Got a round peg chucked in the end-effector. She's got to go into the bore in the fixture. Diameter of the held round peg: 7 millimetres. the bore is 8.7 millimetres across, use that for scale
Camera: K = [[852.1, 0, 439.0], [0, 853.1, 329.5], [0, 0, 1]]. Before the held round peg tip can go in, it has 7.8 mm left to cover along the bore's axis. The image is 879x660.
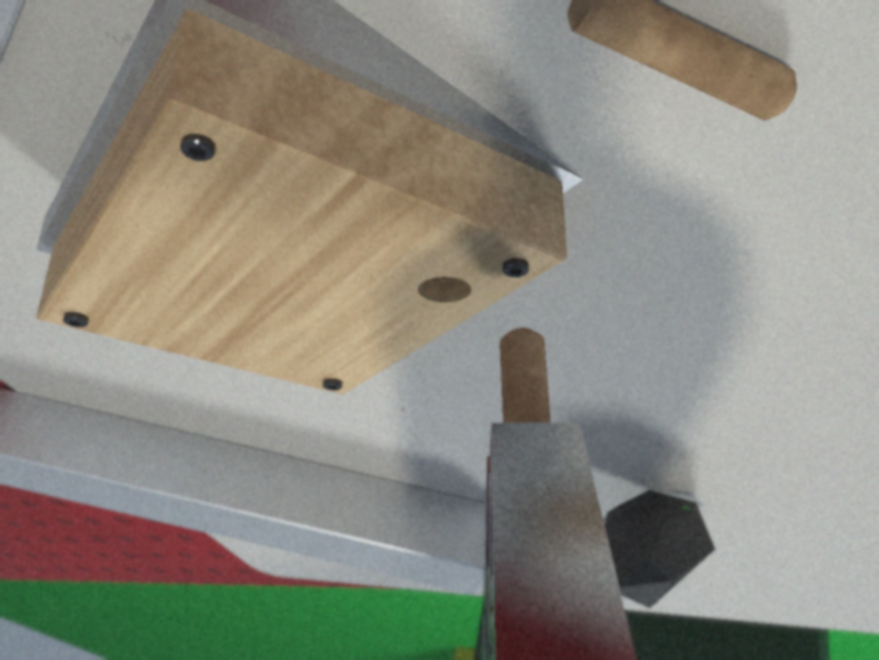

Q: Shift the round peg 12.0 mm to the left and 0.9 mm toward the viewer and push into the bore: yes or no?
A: No. Swing the round peg's rear end 6 deg away from the viewer, pivoting on its tip. Then make that move, and push it straight in.
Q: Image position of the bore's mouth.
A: x=444, y=289
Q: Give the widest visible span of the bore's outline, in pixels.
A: 54 px
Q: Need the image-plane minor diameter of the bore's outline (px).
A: 26 px
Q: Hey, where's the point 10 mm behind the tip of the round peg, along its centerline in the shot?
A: x=525, y=392
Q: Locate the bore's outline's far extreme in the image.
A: x=445, y=302
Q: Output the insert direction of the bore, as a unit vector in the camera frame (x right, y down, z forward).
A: [0.01, -0.90, 0.43]
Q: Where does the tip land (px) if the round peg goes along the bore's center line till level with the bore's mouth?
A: x=519, y=291
